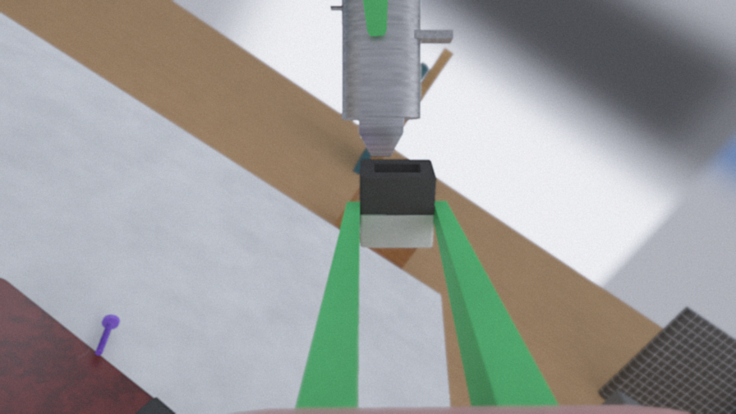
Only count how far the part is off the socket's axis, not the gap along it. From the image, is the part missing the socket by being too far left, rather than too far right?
Yes
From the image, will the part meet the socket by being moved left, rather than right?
No
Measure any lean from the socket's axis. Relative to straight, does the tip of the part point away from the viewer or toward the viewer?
toward
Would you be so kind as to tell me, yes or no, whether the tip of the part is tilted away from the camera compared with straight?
No
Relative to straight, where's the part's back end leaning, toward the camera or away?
It's leaning away from the camera.
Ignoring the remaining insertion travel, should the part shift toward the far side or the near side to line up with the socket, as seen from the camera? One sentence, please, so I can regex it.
It should shift toward the far side.
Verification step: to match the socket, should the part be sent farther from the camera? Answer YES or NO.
YES
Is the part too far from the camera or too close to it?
Too close to the camera, by 2.1 mm.
